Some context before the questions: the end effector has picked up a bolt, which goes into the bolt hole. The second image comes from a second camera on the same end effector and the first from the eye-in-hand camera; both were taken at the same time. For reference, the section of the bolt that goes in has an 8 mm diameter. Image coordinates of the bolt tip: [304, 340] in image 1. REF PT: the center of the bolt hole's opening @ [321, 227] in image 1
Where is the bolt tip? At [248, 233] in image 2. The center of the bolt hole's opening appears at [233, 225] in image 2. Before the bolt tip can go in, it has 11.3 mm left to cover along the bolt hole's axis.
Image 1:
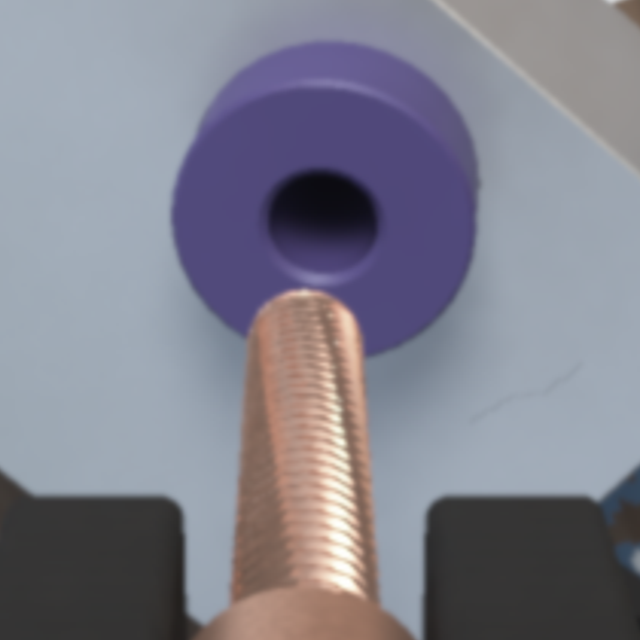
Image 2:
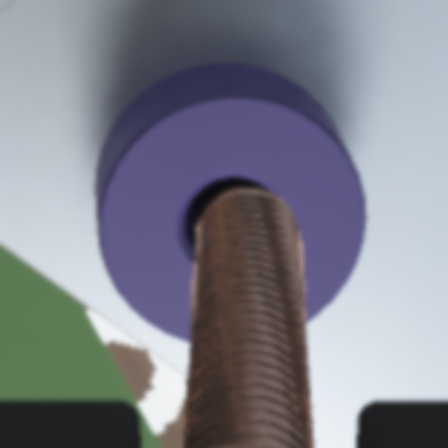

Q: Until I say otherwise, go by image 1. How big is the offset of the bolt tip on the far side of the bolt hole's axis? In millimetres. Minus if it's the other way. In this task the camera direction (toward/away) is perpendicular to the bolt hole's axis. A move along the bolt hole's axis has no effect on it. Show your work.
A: Image 1: tip at [304, 340], bolt hole at [321, 227]
Image 2: tip at [248, 233], bolt hole at [233, 225]
Let g be the gap along the axis, d the offset away from image 1's camera, and s the offset to the right in image 1
s ≈ 0.7 mm
In image 1 it looks 7.8 mm out along the axis: 0.4 g + 0.91 d - 0.01 s = 7.8
In image 2 it looks 0.9 mm out along the axis: 0.37 g - 0.83 d - 0.42 s = 0.9
Solving: g = 11.3 mm, d = 3.6 mm
Final answer: 3.6
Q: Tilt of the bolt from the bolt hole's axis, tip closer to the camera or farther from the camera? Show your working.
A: If it were straight, the bolt would be seen about 28° from end-on
It's seen about 25° from end-on
Its tail end leans 28 - 25 = 3° closer to the camera, so its tip points farther from the camera
Final answer: farther
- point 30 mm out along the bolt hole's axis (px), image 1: [270, 429]
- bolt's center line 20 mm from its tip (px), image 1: [304, 484]
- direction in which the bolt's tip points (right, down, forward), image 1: [0.00, -0.34, 0.94]
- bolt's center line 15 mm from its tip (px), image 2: [248, 323]
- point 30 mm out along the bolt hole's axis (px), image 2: [278, 390]
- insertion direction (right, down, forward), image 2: [-0.11, -0.30, 0.95]
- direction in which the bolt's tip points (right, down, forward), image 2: [0.00, -0.34, 0.94]
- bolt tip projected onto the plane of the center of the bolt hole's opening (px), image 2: [233, 183]
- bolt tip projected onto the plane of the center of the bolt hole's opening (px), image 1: [321, 272]
